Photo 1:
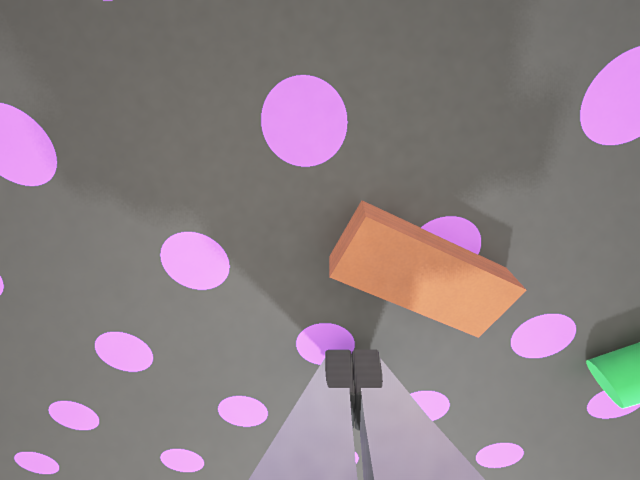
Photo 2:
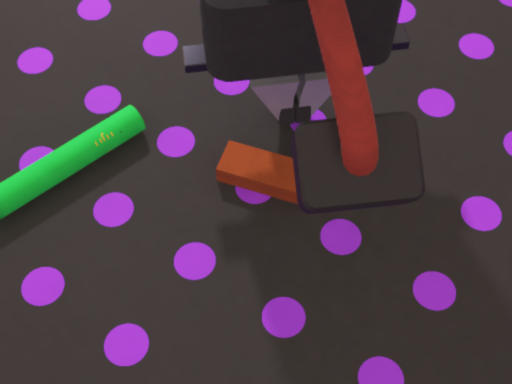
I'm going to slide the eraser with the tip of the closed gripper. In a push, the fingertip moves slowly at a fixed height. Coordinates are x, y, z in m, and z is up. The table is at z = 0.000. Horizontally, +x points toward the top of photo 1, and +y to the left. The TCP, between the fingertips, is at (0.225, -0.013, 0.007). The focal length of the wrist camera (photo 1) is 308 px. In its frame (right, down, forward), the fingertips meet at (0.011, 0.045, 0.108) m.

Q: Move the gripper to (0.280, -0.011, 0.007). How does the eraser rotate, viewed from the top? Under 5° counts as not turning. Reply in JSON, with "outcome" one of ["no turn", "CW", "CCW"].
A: {"outcome": "CW"}

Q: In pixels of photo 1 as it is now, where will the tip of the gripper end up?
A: (353, 225)

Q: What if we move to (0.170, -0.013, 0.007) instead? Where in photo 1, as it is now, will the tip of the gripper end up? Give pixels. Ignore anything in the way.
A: (345, 452)

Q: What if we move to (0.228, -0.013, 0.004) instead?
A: (351, 354)

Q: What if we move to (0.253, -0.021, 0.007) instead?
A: (383, 306)

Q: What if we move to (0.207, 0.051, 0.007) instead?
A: (183, 395)

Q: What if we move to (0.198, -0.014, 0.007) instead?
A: (351, 413)

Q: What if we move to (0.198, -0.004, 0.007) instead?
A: (324, 412)
